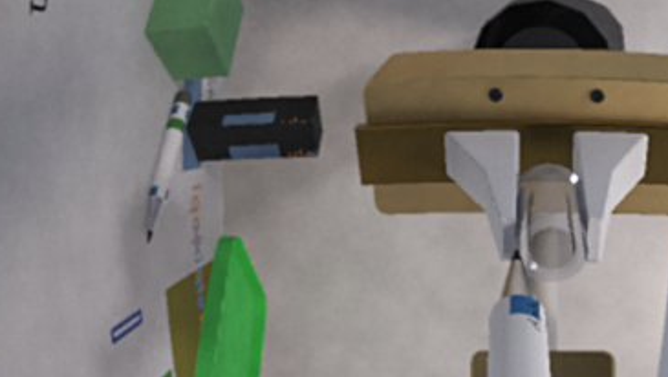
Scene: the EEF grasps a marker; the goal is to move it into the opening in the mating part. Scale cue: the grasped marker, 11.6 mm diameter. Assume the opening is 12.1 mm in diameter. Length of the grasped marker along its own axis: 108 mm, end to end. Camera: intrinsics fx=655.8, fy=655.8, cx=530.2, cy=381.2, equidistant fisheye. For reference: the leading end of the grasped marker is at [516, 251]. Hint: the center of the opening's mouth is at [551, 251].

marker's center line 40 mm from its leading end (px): [518, 354]
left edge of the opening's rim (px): [527, 251]
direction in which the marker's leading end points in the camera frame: [-0.02, -0.66, 0.75]
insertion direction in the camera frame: [0.00, -0.65, 0.76]
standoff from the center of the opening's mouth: 5.1 mm
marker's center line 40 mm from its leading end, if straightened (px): [513, 353]
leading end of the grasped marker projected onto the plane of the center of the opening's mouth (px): [517, 241]
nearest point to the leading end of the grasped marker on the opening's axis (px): [552, 261]

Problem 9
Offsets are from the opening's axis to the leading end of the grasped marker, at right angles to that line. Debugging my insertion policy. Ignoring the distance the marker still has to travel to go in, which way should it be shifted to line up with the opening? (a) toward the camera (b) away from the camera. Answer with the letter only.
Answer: b

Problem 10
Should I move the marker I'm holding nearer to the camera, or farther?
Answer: I should move it farther.

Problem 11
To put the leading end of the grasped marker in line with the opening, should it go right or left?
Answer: right

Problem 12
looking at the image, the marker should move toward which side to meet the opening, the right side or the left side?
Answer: the right side

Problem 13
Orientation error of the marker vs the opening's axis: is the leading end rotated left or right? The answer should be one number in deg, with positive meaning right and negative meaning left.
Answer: -1
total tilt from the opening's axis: 1°
